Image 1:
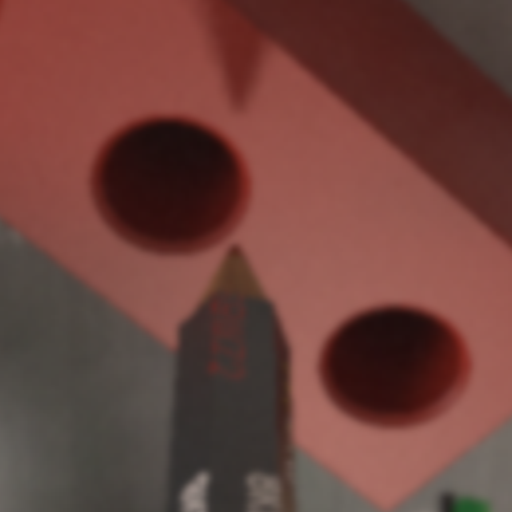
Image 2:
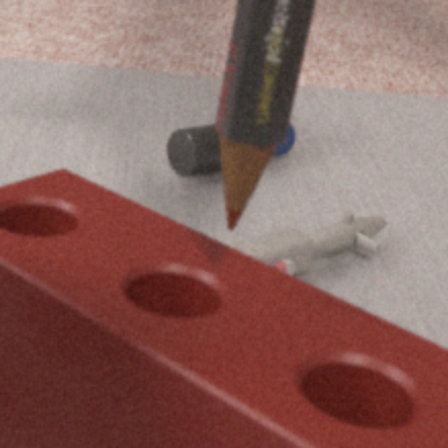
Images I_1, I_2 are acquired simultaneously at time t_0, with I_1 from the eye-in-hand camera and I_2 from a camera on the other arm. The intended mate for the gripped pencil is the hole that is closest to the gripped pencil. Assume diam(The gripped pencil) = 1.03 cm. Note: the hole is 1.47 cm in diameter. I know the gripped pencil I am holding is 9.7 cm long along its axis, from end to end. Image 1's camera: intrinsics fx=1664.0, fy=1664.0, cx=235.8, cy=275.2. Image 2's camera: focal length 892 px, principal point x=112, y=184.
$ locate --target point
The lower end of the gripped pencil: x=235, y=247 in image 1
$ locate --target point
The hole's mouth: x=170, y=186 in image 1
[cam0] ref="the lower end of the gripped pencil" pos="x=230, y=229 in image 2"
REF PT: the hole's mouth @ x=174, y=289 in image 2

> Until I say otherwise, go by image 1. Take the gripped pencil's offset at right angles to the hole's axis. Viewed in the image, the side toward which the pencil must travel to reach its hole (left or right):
Left

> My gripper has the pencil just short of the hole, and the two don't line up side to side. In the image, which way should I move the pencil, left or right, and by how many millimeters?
Left, 7.2 mm
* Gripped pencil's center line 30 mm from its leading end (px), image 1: x=233, y=439
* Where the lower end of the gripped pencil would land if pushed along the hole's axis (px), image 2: x=221, y=294
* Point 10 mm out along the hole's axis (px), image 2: x=181, y=230
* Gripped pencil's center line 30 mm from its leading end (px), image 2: x=270, y=31
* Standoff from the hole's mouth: 11.2 mm
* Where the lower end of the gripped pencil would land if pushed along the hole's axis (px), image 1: x=241, y=191

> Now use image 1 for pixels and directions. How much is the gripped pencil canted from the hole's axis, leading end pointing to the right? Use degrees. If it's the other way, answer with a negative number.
-3

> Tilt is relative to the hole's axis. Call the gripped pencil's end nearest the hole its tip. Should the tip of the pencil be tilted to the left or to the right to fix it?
The tip should be tilted to the right.
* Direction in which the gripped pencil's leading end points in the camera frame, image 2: [-0.13, 0.91, 0.40]

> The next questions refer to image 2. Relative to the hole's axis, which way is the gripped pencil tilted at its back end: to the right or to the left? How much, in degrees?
Right, 3°

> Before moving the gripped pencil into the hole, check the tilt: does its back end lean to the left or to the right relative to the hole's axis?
Right
